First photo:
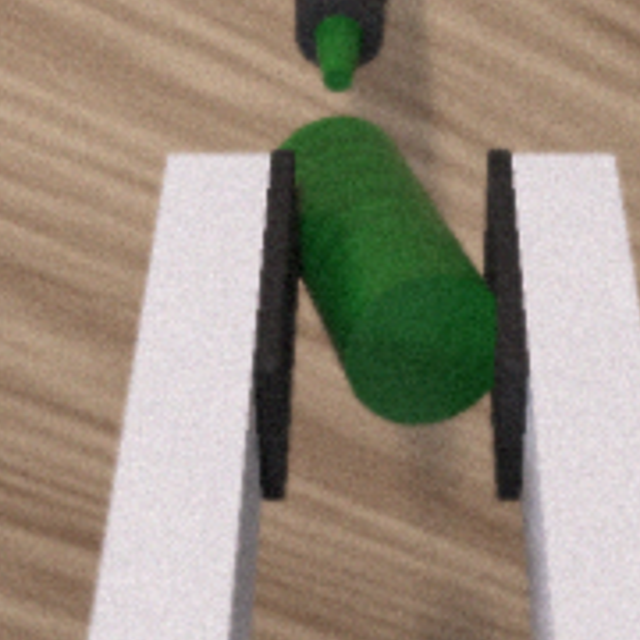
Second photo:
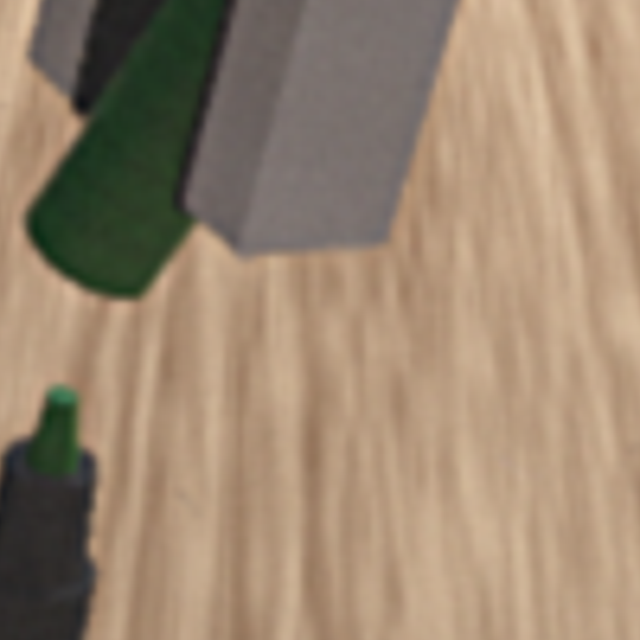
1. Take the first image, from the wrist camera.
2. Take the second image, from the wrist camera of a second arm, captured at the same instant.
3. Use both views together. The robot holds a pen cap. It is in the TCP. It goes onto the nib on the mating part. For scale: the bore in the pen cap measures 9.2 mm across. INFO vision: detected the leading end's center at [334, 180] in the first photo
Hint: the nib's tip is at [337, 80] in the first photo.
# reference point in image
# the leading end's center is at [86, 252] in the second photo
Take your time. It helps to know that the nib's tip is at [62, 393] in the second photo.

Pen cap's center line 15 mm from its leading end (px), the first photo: [378, 261]
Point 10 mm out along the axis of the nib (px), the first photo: [335, 155]
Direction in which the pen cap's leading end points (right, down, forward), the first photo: [-0.24, -0.43, 0.87]
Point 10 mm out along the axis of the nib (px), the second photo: [82, 284]
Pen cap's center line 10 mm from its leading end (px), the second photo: [153, 156]
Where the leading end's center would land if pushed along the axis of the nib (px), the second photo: [61, 394]
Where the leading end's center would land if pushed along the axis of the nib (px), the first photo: [338, 82]
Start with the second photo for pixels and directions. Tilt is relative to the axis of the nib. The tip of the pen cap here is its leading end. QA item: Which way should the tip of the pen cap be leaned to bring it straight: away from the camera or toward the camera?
The tip should be leaned 3° toward the camera.
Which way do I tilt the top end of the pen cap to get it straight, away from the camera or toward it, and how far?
Away from the camera, 3 degrees
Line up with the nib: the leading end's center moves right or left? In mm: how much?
0 mm
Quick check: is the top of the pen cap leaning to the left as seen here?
No.
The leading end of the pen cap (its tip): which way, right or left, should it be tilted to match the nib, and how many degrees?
Right, 21°
